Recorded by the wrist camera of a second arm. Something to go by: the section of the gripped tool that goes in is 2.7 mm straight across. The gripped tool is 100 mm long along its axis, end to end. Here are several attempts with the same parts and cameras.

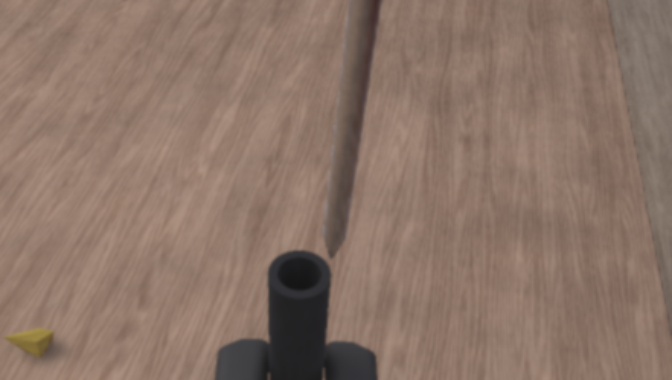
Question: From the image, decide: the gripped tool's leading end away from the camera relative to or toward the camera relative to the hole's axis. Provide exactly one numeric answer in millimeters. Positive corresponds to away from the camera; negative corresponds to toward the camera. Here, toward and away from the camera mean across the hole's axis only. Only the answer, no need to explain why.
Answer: -4.7
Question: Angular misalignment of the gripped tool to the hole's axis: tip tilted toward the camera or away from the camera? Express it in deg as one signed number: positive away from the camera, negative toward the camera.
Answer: 2
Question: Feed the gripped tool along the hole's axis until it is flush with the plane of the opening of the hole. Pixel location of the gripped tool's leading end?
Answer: (327, 305)

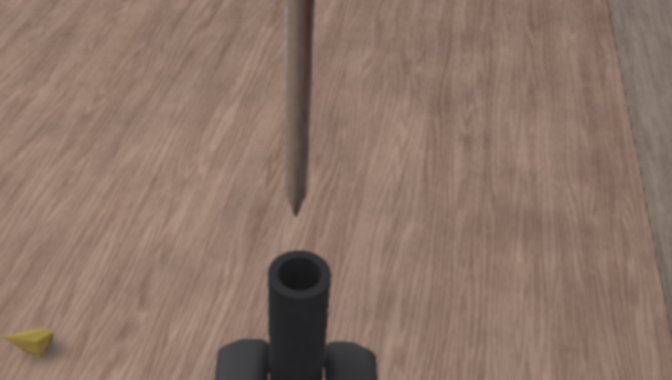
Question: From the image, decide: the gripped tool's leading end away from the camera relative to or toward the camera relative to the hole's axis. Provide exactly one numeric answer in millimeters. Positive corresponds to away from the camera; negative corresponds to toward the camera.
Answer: 2.0
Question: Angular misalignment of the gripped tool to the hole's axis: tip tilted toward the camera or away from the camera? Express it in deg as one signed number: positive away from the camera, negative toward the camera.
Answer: 0
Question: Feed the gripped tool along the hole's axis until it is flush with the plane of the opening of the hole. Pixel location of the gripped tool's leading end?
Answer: (294, 261)

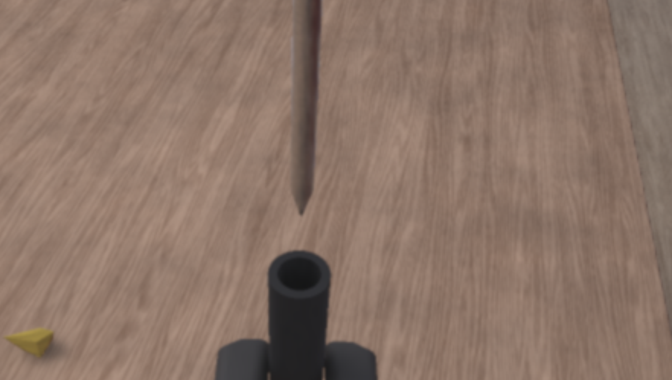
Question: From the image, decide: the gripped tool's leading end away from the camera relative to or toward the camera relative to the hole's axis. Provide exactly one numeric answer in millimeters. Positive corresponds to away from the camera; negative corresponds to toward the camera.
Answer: 0.0
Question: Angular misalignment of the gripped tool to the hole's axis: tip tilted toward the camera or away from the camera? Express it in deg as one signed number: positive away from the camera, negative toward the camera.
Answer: 0
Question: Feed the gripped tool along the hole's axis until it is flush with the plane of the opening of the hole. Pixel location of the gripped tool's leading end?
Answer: (299, 273)

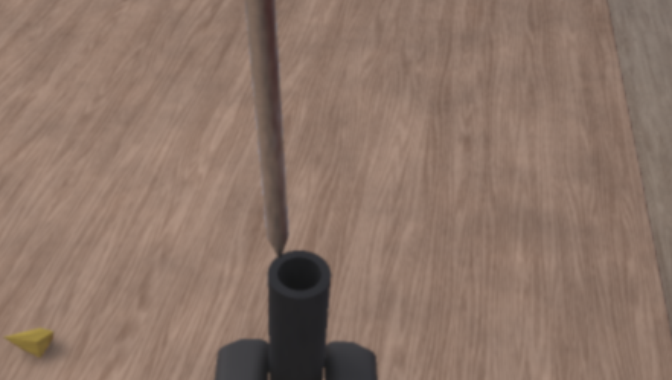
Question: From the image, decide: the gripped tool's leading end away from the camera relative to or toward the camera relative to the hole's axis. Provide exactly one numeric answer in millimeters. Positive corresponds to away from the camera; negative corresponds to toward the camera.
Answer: -0.9
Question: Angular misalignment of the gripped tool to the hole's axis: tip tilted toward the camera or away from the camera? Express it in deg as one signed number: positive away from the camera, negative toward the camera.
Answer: 3
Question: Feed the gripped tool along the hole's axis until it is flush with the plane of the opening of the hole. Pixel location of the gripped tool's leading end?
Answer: (279, 279)

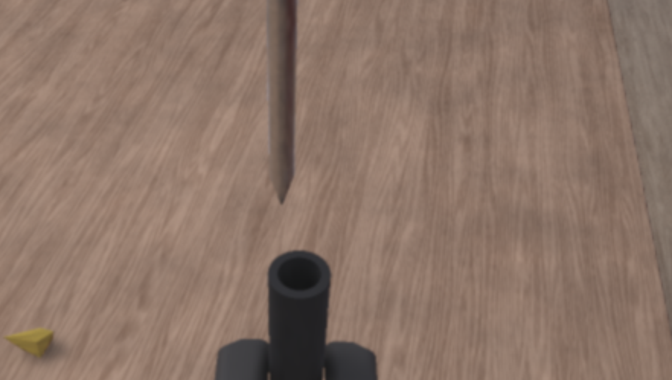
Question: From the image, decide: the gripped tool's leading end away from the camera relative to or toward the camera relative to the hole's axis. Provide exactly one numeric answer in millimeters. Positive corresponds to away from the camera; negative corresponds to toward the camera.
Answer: -3.3
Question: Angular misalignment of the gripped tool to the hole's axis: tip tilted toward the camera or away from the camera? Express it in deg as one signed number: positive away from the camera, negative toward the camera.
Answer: 0
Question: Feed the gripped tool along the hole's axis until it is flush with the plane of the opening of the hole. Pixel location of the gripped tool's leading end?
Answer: (281, 293)

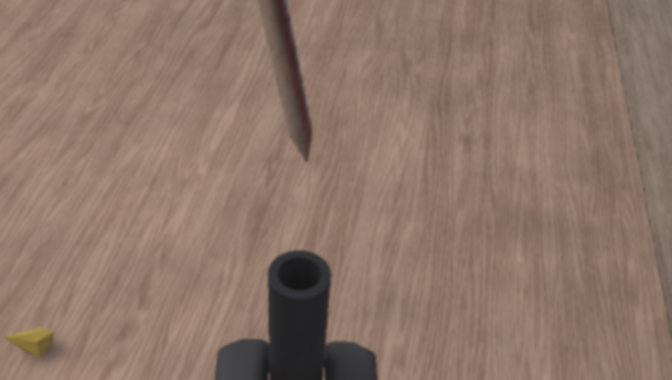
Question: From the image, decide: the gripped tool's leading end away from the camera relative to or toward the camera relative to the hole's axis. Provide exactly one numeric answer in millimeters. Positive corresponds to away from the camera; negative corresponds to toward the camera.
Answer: 0.5
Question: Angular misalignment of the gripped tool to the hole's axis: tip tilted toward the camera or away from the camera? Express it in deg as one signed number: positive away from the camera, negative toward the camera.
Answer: 0
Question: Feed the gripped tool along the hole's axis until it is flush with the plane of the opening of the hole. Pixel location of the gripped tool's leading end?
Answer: (302, 271)

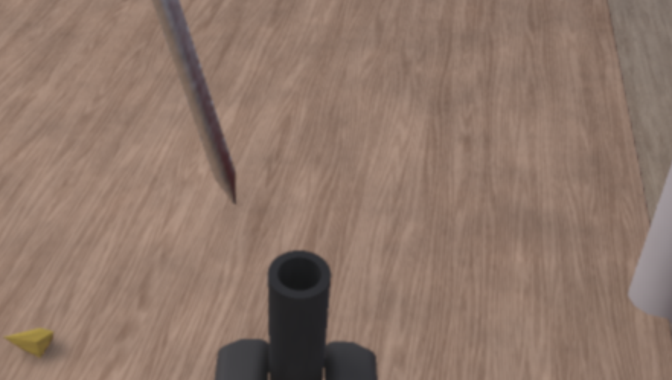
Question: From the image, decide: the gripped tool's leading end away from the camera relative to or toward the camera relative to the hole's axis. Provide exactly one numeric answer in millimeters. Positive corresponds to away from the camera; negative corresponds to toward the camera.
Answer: 4.3
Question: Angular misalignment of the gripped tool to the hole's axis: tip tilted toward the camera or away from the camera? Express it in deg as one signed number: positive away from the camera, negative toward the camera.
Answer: -14
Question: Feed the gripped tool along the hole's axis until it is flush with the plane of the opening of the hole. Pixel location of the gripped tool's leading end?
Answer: (237, 248)

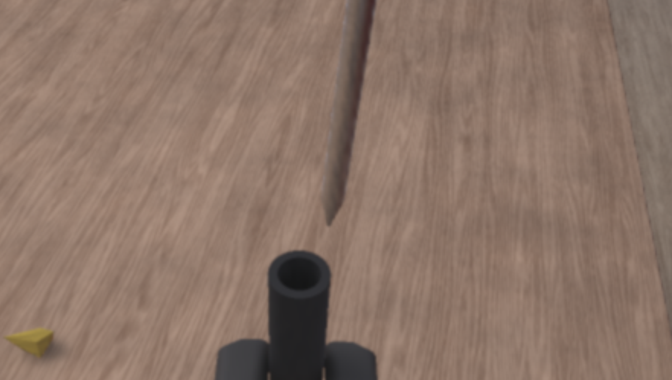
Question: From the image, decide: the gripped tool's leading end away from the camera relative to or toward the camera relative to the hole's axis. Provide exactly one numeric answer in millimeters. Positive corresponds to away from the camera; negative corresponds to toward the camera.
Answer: -1.6
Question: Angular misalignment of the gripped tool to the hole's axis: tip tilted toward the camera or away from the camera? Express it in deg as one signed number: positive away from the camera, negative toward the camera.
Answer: -4
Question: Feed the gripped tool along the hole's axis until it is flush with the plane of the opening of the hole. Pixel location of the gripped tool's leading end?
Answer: (324, 284)
